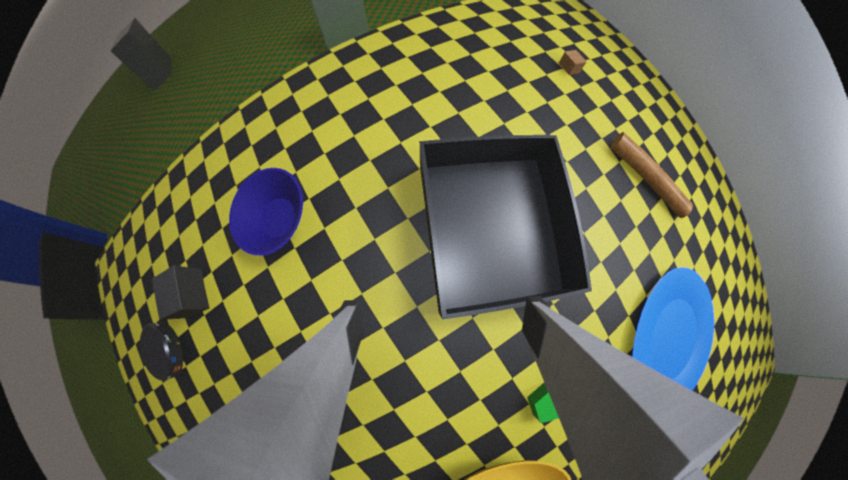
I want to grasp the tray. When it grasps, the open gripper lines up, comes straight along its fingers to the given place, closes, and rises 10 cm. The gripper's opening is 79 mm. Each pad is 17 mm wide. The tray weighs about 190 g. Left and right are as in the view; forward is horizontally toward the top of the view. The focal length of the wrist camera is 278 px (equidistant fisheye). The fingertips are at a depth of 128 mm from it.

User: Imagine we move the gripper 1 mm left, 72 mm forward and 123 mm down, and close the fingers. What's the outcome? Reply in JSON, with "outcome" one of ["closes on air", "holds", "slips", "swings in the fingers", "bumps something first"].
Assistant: {"outcome": "holds"}

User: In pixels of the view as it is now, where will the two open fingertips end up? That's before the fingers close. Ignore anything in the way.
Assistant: (390, 227) and (473, 226)

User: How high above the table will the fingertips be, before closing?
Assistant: 41 mm
